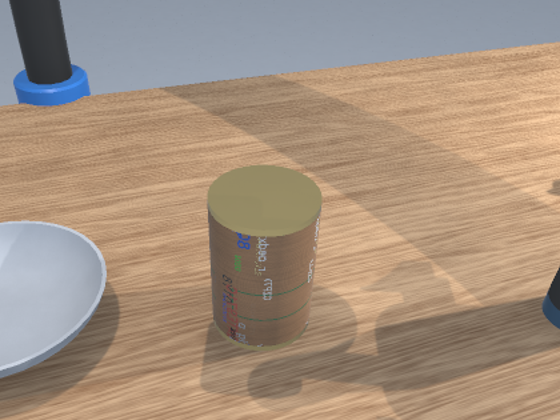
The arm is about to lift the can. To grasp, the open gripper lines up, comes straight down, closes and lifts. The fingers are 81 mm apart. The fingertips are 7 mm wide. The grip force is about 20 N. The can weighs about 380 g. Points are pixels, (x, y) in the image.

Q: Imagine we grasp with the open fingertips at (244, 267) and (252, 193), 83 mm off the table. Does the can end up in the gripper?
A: Yes
